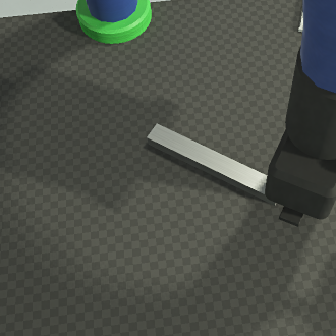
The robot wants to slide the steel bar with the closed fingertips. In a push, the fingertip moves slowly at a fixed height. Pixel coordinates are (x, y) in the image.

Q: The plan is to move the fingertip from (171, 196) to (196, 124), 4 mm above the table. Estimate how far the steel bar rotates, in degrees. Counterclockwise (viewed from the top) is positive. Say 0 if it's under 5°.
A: -34
